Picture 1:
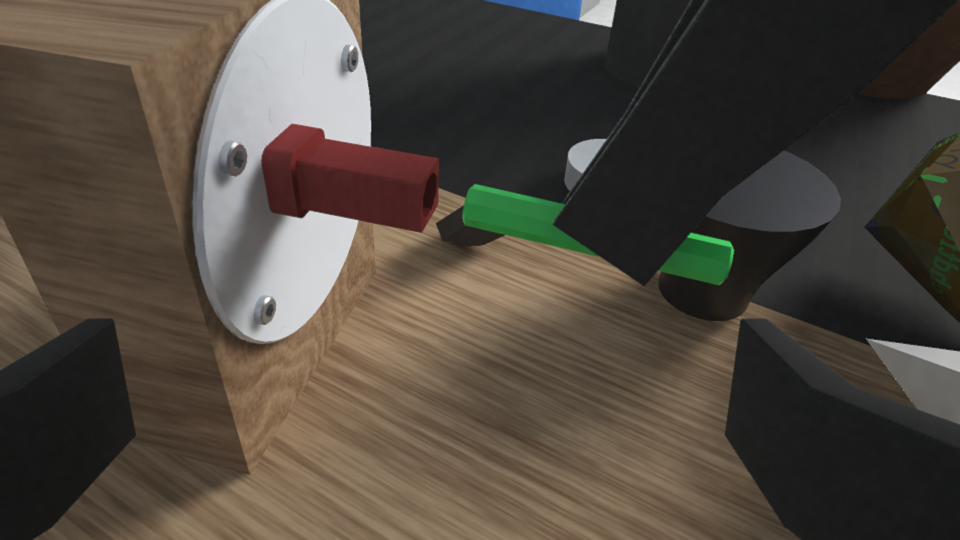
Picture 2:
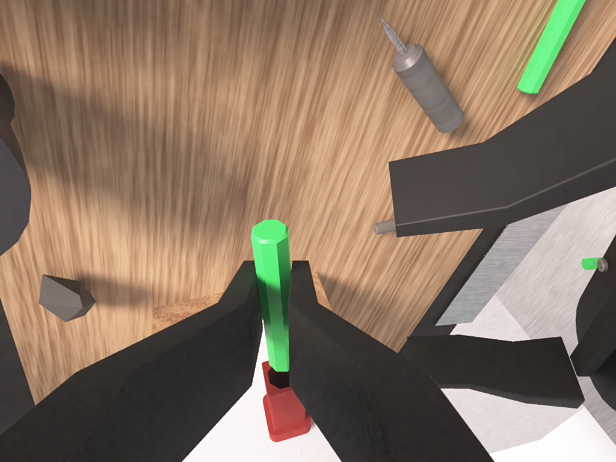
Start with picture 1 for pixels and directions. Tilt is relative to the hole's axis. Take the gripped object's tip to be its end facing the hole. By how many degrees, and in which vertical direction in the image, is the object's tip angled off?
2° up
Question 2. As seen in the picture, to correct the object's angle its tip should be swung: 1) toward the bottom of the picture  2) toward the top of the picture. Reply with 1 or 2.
1
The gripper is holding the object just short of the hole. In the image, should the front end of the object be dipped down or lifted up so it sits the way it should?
down
